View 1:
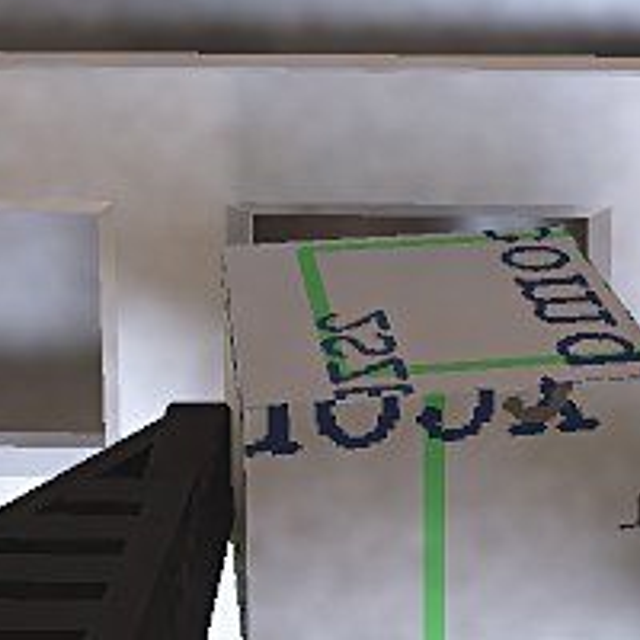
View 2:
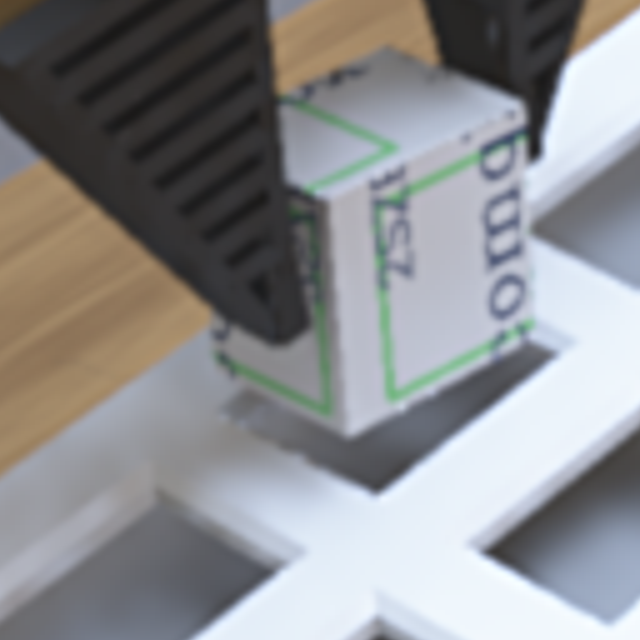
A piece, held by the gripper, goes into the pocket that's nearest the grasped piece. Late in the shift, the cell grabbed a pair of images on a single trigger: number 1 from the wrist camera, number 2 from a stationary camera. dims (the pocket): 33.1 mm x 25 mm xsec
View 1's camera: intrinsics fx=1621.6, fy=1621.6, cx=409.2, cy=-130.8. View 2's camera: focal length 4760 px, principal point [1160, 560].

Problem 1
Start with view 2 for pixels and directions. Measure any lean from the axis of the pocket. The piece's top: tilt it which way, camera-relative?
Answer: Toward the camera.
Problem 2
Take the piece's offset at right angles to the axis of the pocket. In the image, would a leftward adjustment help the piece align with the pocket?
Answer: No
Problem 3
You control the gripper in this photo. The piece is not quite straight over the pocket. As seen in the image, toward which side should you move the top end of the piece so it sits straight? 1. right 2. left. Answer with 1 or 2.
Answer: 2
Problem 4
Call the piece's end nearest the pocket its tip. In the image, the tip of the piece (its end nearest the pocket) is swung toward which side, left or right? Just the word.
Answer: left
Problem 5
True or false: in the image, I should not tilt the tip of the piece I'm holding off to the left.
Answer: True
